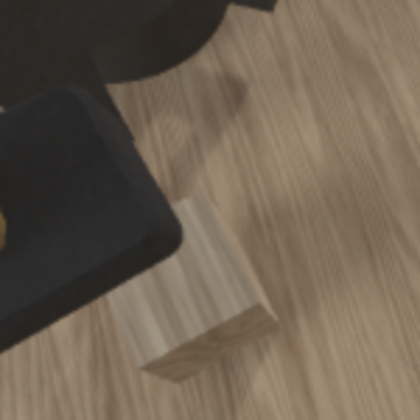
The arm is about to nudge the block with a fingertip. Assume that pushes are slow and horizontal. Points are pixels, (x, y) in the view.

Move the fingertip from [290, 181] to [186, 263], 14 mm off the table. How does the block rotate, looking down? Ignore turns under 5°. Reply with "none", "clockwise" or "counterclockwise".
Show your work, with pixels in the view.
In the view, it goes mostly left.
The center of mass is at [189, 289]. Projected to the push's height, it's at [193, 292].
The push's line passes above the center of mass.
Pushing left, above the center of mass, turns it counterclockwise.
Answer: counterclockwise
